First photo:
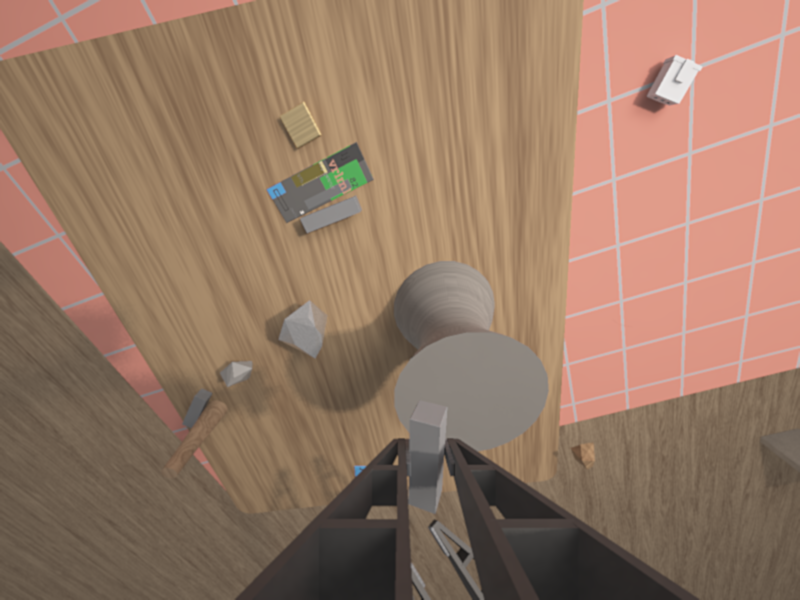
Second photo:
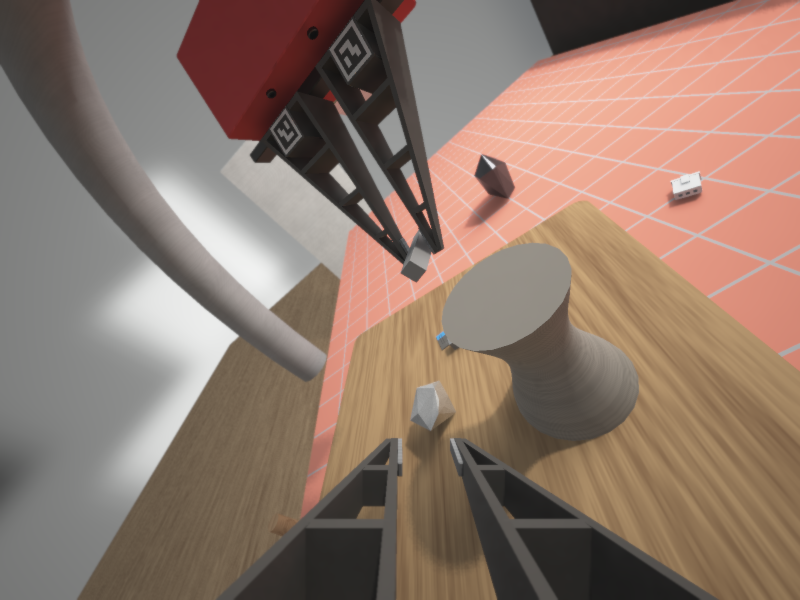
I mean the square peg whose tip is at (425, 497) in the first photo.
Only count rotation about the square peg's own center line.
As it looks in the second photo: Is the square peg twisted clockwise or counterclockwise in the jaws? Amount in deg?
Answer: counterclockwise, 21.0 degrees
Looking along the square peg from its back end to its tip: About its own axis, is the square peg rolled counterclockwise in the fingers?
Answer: no
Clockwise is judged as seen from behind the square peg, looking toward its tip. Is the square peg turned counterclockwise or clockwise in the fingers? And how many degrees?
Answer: clockwise, 21.0 degrees
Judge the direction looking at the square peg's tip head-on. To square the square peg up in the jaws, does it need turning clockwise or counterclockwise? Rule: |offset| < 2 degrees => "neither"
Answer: clockwise
